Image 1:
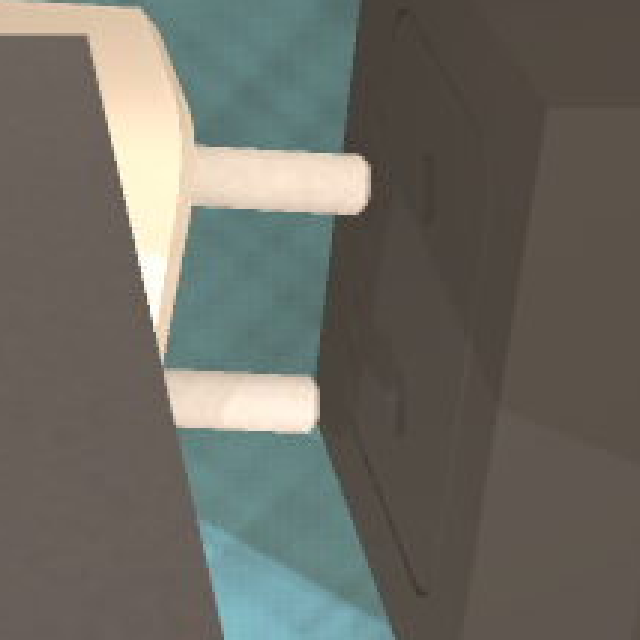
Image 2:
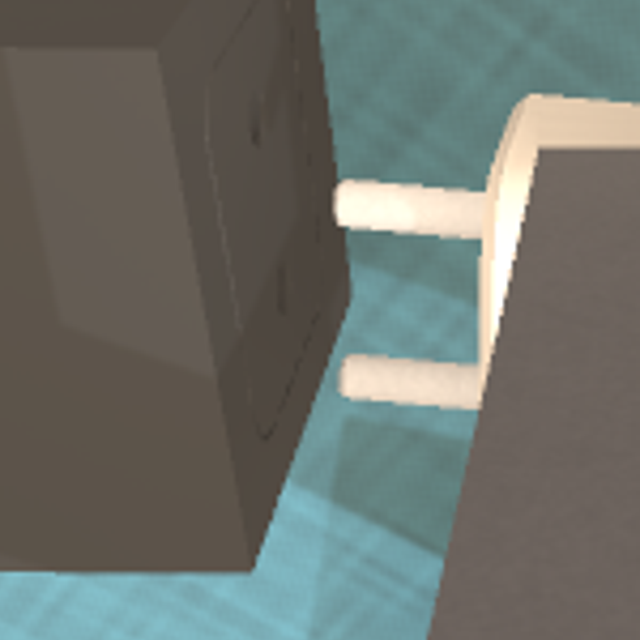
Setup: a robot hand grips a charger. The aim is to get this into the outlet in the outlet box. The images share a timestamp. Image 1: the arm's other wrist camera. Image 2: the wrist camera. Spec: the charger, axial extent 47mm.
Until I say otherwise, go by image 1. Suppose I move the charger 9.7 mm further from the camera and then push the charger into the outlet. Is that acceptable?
Not yet. Tilt the charger's rear end 3° toward the bottom of the picture and 4° further from the camera, pivoting on its tip. Roll it 2° anticlockwise, as seen from its rear end. Then make that move, and guide it straight in.

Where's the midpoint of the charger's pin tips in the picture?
(338, 298)

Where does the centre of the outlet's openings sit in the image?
(411, 297)

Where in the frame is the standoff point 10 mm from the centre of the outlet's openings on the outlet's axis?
(283, 297)

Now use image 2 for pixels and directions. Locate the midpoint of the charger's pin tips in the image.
(340, 291)

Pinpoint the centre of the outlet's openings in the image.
(271, 205)

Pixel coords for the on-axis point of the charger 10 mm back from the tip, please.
(444, 301)

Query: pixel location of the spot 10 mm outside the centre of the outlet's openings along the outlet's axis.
(373, 206)

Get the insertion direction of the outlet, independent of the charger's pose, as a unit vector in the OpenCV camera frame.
[-1.00, -0.01, 0.00]

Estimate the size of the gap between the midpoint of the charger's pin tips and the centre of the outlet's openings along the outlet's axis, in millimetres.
7.9

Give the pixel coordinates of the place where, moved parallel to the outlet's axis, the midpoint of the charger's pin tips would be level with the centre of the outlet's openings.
(257, 290)

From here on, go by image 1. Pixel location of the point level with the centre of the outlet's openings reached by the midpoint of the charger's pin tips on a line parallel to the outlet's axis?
(445, 298)

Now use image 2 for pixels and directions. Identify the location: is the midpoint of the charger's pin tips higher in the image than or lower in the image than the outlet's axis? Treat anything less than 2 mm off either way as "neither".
lower
